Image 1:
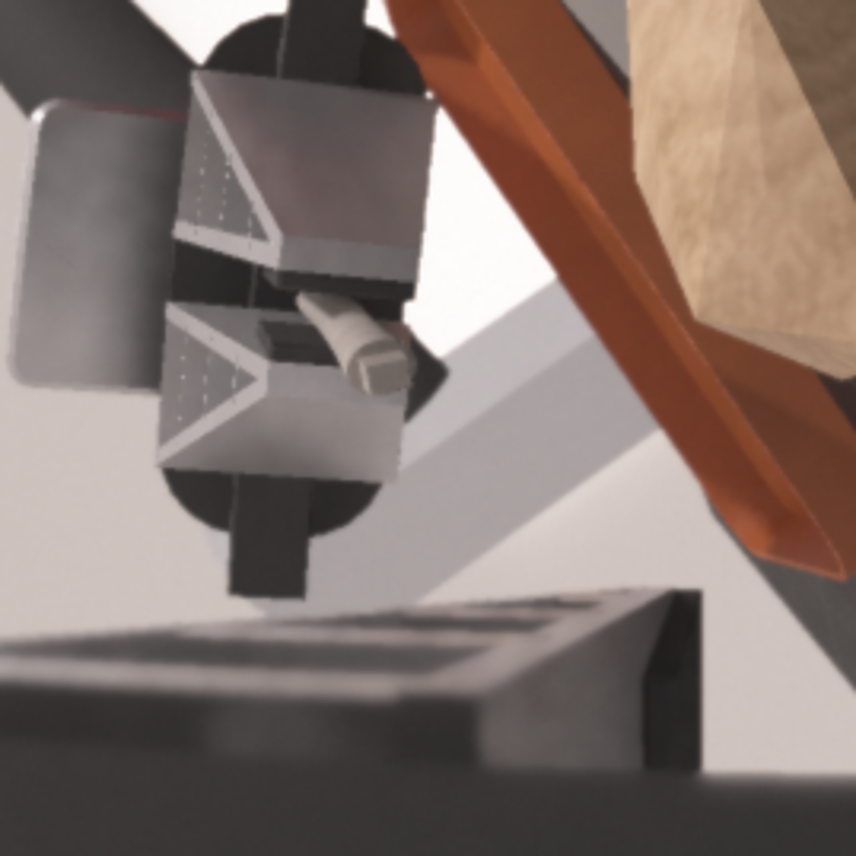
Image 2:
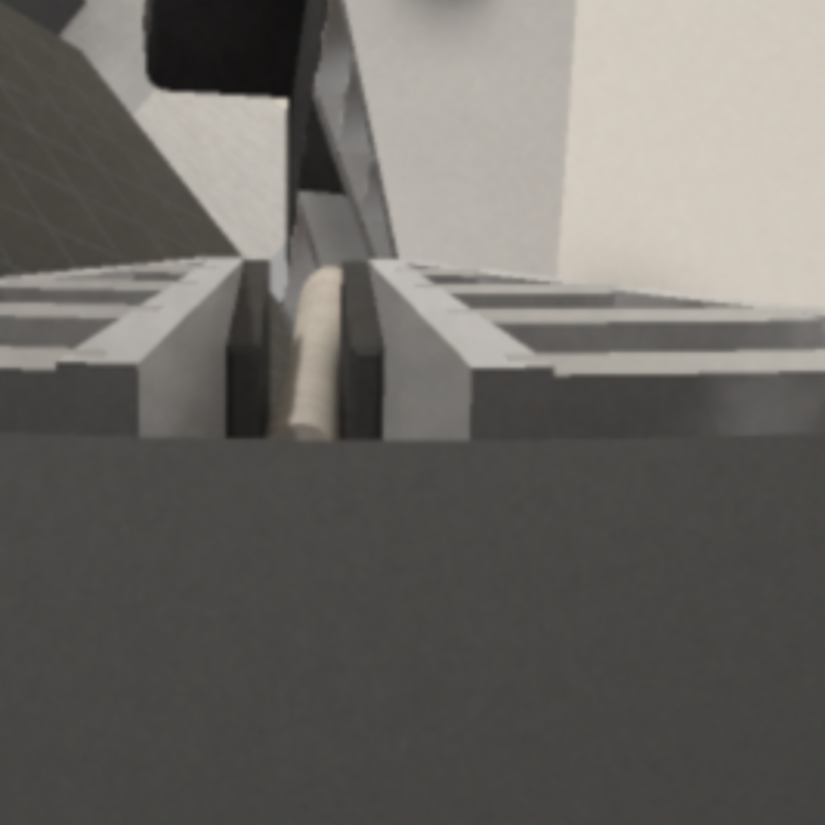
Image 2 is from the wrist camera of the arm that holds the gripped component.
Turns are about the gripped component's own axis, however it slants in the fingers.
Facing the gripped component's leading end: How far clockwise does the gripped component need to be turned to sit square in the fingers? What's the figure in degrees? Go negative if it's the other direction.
17
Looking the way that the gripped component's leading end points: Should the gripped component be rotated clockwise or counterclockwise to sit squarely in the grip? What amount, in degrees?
17° counterclockwise
